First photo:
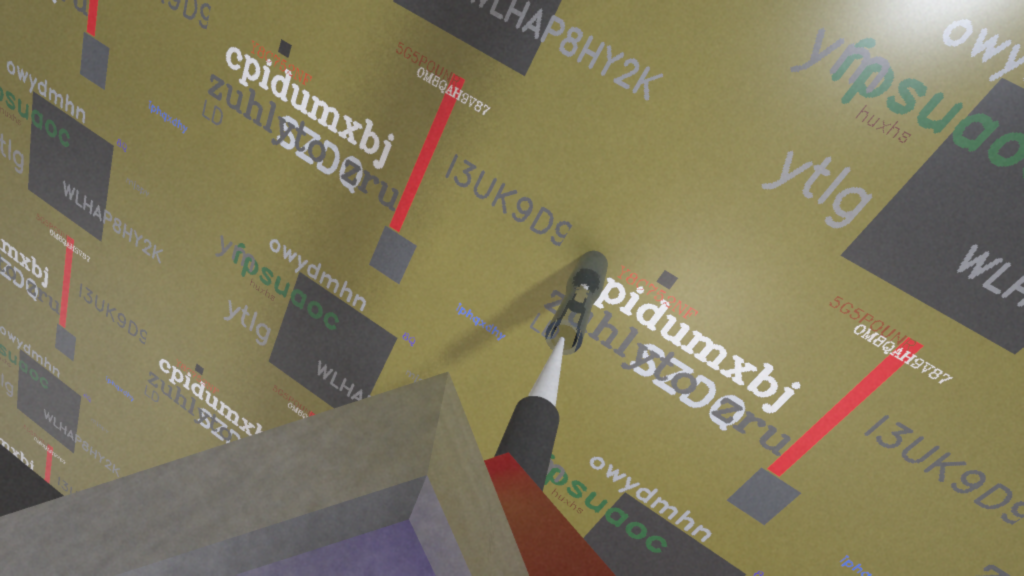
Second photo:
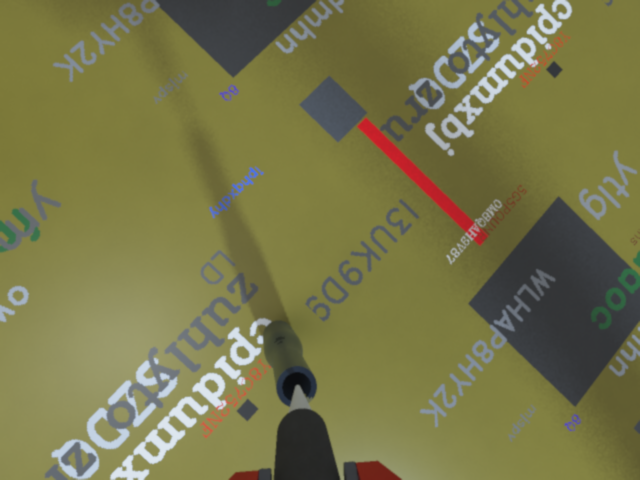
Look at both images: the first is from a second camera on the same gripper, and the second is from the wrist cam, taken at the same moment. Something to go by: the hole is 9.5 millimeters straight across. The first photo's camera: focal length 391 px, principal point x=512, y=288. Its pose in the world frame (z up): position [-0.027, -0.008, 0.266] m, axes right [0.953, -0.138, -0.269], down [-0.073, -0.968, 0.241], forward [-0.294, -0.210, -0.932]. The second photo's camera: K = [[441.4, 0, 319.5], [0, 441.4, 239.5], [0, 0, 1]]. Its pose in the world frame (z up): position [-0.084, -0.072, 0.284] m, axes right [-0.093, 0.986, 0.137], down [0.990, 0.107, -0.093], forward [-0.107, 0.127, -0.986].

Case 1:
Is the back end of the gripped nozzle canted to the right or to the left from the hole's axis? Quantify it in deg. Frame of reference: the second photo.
left, 4°

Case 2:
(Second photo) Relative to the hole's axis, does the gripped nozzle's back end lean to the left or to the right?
left

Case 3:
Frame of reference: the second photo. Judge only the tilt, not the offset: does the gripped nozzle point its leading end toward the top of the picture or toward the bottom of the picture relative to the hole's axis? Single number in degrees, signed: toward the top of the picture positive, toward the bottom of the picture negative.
0
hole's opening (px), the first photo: x=563, y=337
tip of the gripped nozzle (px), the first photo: x=562, y=339
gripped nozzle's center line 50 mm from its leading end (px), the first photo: x=531, y=431
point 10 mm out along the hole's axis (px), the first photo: x=559, y=348
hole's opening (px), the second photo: x=296, y=386
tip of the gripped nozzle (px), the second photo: x=297, y=387
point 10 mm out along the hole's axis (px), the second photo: x=299, y=394
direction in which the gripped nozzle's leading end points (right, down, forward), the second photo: [-0.07, 0.10, 0.99]
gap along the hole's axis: 2.1 mm
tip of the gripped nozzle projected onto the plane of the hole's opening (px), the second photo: x=297, y=386
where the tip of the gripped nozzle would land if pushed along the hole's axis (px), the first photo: x=562, y=337

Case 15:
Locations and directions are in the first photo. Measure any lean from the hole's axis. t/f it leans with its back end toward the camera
false
